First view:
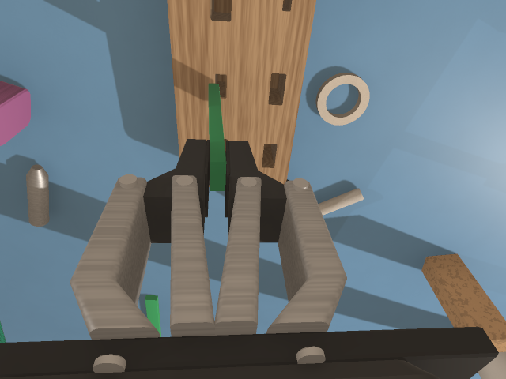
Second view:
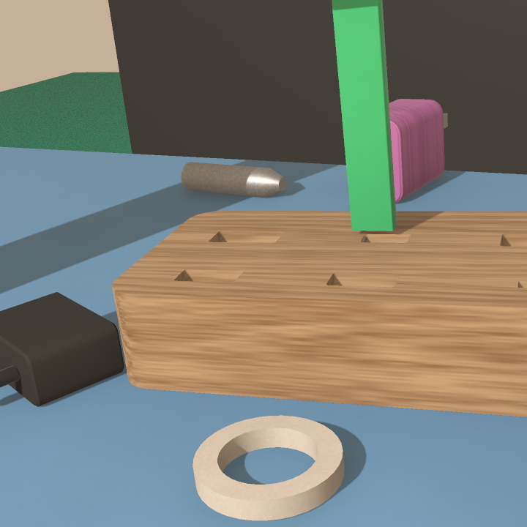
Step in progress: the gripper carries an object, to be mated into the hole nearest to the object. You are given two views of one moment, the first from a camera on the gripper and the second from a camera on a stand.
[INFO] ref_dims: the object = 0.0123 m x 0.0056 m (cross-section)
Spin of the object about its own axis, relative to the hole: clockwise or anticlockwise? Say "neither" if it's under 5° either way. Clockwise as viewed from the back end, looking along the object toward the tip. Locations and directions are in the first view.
neither
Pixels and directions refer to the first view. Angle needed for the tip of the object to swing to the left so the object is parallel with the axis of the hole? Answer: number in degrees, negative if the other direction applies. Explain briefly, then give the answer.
Tip at [213, 94]
50 mm back along its center line: [215, 137]
If it were straight, that would be at [205, 137]
The difference has a component of 9.9 px to the right
At about 2.4 px/mm, that's 9.9 / 2.4 = 4.1 mm
Its back end leans asin(4.1 / 50) = 5° that way, so its tip points to the left
Final answer: -5
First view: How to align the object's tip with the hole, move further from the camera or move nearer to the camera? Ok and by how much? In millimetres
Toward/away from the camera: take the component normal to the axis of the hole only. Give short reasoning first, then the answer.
The first view: tip at [213, 94], hole at [220, 86]
The second view: tip at [374, 226], hole at [385, 238]
Let g be the gap along the axis, d the offset away from the first view's camera, and s the offset to the right in the first view
s ≈ -2.8 mm
In the first view it looks 4.9 mm out along the axis: 0.33 g + 0.94 d + 0.02 s = 4.9
In the second view it looks 3.6 mm out along the axis: 0.94 g + 0.12 d - 0.31 s = 3.6
Solving: g = 2.3 mm, d = 4.5 mm
Final answer: 4.5 mm nearer
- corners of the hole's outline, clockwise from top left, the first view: [214, 74], [225, 75], [225, 97], [214, 97]
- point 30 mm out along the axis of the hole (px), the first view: [217, 107]
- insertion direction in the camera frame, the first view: [-0.03, -0.60, 0.80]
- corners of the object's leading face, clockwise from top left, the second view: [355, 222], [397, 223], [393, 231], [351, 230]
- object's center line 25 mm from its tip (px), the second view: [368, 145]
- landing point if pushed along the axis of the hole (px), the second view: [374, 234]
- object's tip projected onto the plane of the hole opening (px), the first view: [213, 93]
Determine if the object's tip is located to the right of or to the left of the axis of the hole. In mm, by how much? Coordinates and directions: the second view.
3.1 mm left
